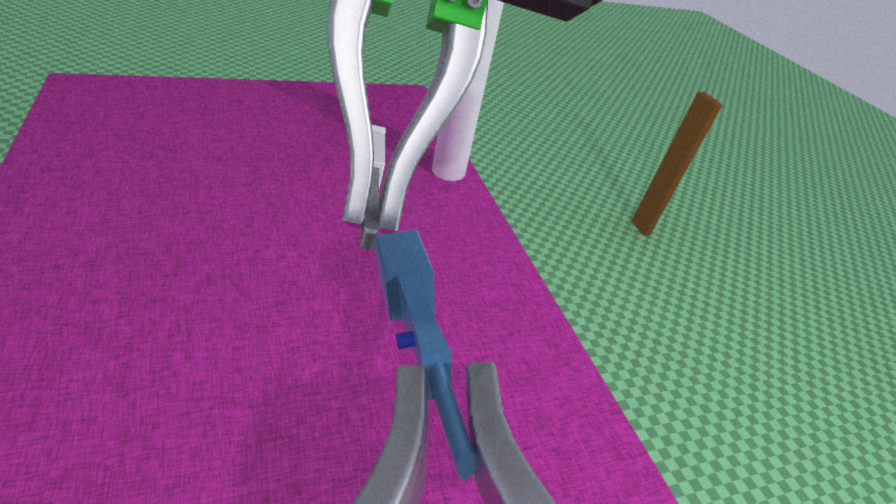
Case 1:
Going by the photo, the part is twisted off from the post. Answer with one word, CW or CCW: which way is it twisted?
CCW

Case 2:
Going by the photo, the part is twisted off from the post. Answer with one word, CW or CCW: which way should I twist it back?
CW

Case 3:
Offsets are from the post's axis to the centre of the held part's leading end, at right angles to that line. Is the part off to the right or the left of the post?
It's off to the right.

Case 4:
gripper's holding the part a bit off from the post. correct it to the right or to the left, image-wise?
to the left

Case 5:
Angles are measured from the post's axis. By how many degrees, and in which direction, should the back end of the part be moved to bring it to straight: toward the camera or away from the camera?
3°, toward the camera

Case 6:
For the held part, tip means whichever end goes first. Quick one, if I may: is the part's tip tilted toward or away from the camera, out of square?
Toward

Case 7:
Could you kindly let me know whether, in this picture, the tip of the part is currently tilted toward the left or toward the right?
The tip is tilted toward the left.

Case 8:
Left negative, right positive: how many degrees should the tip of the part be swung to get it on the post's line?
9°

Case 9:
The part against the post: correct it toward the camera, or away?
toward the camera

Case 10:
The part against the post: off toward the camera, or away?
away
